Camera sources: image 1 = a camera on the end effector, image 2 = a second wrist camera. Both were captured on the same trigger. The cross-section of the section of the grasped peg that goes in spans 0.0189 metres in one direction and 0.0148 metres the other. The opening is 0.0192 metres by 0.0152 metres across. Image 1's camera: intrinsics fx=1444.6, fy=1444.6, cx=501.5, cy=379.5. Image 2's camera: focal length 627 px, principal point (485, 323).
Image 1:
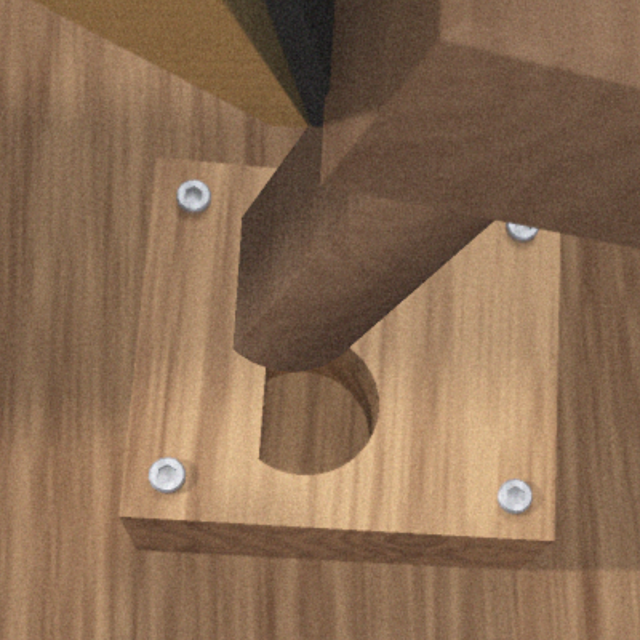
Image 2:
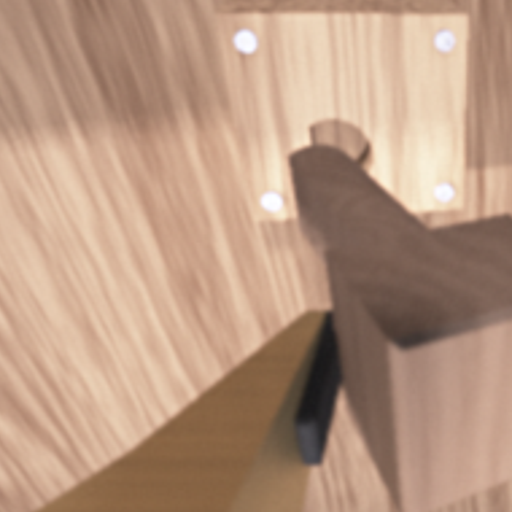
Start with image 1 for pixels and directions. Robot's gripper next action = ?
Swing the grasped peg's tail end 16 degrees left and 2 degrees towards the camera, pivoting on its leading end. Move the grasped peg 0.4 cm right and 0.4 cm towards the camera. Then push it straight in.
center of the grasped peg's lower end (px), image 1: (284, 291)
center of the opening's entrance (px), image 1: (306, 403)
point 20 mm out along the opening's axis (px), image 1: (311, 360)
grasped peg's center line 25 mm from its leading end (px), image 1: (360, 206)
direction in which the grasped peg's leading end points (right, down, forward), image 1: [-0.42, 0.27, 0.87]
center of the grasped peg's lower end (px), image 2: (318, 188)
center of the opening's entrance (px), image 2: (335, 156)
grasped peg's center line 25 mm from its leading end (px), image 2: (357, 234)
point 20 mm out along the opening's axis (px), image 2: (337, 187)
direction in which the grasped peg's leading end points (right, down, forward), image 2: [-0.47, -0.49, 0.73]
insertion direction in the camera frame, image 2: [-0.22, -0.56, 0.80]
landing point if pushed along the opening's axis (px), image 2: (318, 139)
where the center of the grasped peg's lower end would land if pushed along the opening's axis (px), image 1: (280, 368)
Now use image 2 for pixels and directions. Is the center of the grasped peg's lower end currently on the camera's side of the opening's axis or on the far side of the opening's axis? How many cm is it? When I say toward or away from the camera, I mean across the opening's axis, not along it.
0.4 cm to the camera's side
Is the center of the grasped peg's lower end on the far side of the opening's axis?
no
